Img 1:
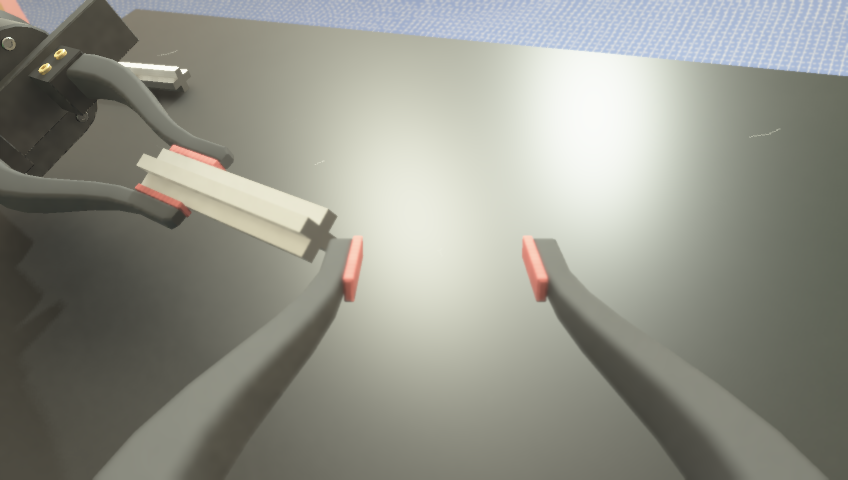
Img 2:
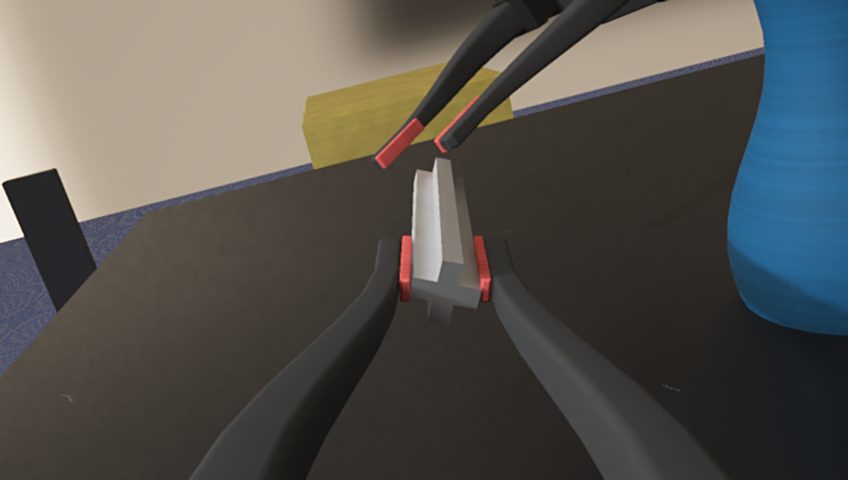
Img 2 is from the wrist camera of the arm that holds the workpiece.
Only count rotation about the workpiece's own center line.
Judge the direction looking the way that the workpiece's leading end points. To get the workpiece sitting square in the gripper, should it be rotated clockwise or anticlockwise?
Anticlockwise

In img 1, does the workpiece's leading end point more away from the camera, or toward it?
Toward
